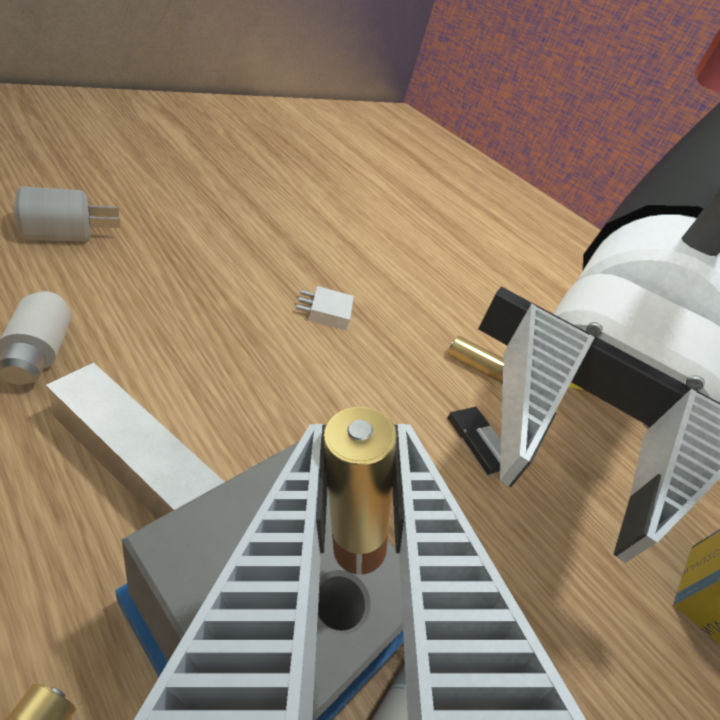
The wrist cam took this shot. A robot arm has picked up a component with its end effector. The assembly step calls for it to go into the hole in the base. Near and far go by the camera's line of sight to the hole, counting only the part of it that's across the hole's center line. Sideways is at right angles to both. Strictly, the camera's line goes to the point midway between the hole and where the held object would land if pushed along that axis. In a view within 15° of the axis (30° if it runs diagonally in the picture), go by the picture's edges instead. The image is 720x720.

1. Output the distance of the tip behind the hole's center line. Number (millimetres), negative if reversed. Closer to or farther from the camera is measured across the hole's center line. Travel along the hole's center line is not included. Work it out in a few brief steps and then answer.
Tip at [360, 548], hole at [341, 600]
Gap along the axis ≈ 19.3 mm
Pushed straight in, it lands at [342, 577]
Its miss has a component of 19.5 px away from the viewer
Scale that way ≈ 3.39 px/mm
Offset = 19.5 / 3.39 = 5.8 mm
Answer: 5.8

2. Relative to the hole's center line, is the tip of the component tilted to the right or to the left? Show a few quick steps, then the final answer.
Tip at [360, 548]
50 mm back along its center line: [360, 432]
If it were straight, that would be at [425, 436]
The difference has a component of 56.6 px to the left
At about 5.09 px/mm, that's 56.6 / 5.09 = 11.1 mm
Its back end leans asin(11.1 / 50) = 13° that way, so its tip points to the right
Answer: Right

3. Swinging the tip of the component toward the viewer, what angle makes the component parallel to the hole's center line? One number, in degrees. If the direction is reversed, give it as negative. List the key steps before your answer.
Tip at [360, 548]
50 mm back along its center line: [360, 432]
If it were straight, that would be at [425, 436]
The difference has a component of 26.6 px toward the viewer
At about 3.78 px/mm, that's 26.6 / 3.78 = 7.0 mm
Its back end leans asin(7.0 / 50) = 8° that way, so its tip points away from the viewer
Answer: 8
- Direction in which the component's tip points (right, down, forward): [0.00, 0.72, 0.69]
